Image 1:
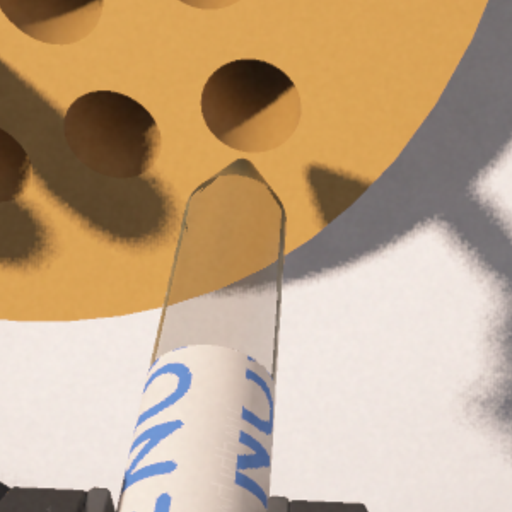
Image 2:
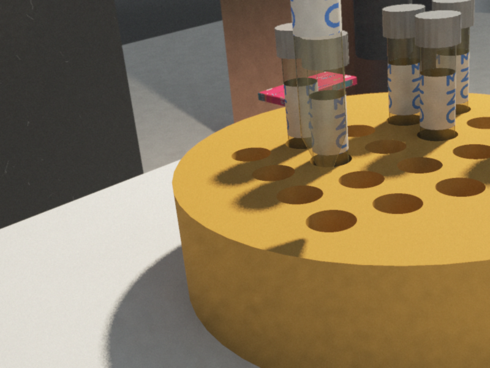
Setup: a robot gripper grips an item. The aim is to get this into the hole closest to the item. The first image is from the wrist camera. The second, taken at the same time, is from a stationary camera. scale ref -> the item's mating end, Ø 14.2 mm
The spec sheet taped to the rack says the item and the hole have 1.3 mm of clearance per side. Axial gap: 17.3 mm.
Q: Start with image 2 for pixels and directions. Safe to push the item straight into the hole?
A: Yes. It's lined up and straight, so slide it straight in.
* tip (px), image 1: (242,168)
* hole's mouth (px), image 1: (251,108)
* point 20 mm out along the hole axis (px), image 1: (241,174)
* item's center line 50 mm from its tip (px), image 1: (205,430)
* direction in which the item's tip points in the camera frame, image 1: [0.03, -0.73, 0.68]
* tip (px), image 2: (326,172)
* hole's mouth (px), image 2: (331,220)
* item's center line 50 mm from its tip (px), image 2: (316,12)
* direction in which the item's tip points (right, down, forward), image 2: [0.10, 0.92, 0.38]
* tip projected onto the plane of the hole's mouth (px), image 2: (329,221)
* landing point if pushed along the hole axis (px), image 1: (251,111)
